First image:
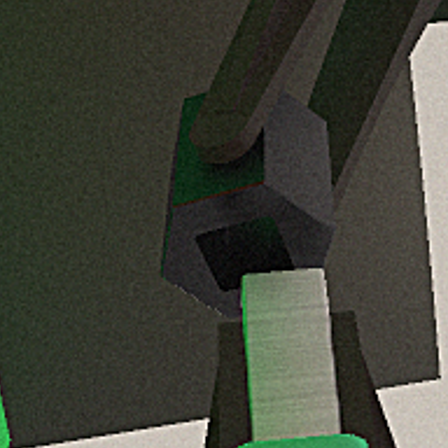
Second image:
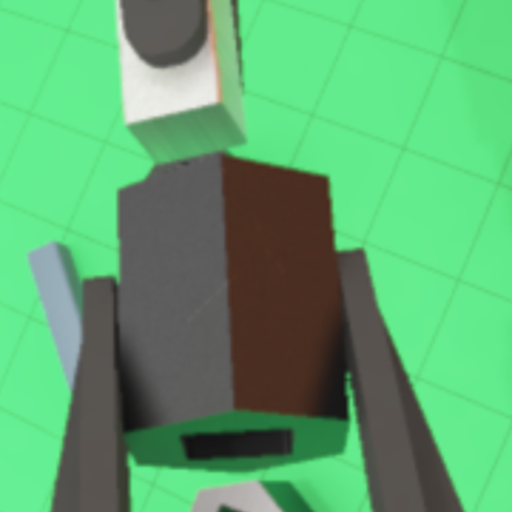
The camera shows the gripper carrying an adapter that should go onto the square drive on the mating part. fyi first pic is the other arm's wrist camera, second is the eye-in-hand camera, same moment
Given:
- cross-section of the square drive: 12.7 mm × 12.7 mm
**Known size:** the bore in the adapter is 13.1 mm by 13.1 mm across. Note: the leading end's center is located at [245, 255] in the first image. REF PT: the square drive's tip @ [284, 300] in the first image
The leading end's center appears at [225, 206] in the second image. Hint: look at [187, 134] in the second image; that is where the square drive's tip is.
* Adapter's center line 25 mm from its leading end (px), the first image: [247, 162]
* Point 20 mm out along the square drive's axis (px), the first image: [276, 215]
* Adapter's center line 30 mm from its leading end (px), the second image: [237, 436]
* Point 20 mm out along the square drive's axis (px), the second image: [202, 282]
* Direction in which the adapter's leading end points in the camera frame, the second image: [-0.05, -0.93, 0.35]
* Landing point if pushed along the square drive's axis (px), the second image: [219, 147]
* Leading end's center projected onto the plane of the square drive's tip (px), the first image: [248, 292]
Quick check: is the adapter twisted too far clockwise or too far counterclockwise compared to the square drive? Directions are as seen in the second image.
clockwise
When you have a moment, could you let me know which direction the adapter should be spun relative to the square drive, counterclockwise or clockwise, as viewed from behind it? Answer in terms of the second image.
Counterclockwise
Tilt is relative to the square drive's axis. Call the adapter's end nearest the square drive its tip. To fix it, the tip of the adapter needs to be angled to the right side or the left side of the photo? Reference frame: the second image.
It needs to be angled to the left side.
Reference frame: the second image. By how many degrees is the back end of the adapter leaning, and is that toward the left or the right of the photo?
3°, toward the left.
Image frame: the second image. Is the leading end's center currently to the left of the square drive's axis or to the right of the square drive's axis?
Right
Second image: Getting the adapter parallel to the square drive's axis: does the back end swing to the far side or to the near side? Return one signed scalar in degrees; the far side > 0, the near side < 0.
2
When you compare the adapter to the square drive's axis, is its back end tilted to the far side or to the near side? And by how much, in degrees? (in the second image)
Near side, 2 degrees
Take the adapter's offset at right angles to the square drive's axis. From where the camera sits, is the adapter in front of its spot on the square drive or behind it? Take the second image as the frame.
behind
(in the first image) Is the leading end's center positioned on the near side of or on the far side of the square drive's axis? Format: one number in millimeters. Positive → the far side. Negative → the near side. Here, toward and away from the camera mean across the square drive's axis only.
-2
